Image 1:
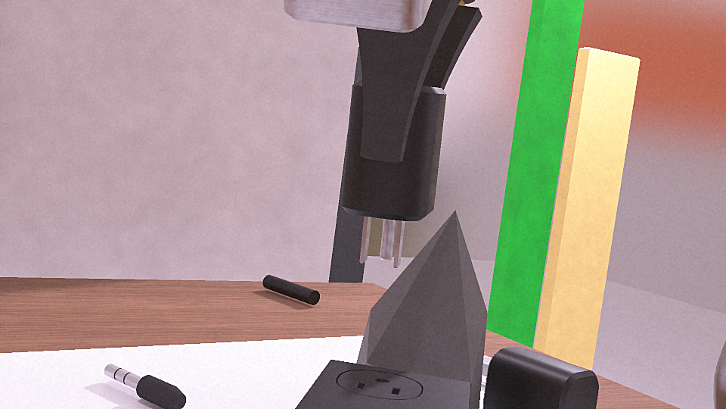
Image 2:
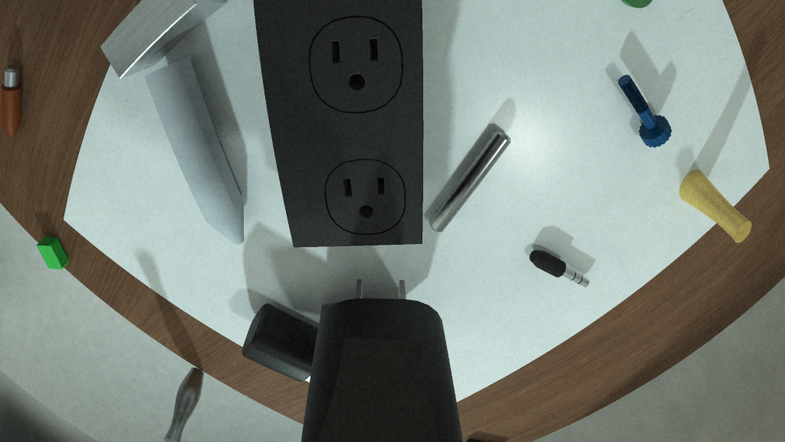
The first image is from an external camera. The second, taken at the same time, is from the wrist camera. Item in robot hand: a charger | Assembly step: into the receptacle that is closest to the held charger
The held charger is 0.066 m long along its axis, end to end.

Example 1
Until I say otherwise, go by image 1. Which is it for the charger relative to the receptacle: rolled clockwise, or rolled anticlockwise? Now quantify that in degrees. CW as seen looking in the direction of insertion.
Clockwise, 4.2°
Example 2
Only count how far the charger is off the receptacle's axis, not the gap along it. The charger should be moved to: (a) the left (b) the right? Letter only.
b
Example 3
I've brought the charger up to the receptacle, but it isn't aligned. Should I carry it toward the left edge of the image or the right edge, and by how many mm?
The right edge, 4.9 mm
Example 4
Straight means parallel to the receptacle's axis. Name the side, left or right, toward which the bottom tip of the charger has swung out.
right
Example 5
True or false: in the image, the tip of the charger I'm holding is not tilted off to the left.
True
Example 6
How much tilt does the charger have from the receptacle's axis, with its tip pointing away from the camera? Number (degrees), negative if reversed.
2.6
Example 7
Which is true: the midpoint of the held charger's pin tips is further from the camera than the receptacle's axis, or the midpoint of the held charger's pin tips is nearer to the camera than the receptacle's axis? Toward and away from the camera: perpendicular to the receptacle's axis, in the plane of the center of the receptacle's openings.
Further
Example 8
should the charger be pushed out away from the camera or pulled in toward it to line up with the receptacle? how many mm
pulled in toward the camera, 12.4 mm
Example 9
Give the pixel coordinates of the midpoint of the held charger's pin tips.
x=382, y=261
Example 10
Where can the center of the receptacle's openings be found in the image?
x=379, y=384
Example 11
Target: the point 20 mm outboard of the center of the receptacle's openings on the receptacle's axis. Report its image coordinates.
x=386, y=330
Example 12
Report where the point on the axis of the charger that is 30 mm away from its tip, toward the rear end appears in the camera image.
x=390, y=182
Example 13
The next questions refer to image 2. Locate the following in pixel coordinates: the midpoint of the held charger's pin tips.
x=380, y=299
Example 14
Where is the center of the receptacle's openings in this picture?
x=365, y=199
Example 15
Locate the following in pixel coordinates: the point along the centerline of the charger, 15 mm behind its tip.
x=380, y=334
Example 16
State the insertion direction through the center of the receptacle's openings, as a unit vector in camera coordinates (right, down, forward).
[-0.01, -0.54, 0.84]
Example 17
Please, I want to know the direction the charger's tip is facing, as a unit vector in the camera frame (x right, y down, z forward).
[-0.03, -0.50, 0.87]
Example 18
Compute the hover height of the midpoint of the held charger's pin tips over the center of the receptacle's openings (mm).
42.8 mm
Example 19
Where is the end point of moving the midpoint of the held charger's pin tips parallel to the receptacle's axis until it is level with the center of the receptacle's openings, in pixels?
x=382, y=224
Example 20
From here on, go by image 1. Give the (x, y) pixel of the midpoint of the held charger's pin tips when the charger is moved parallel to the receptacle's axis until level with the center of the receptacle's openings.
x=367, y=372
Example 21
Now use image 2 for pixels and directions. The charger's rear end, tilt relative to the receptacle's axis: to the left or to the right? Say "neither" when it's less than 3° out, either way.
neither
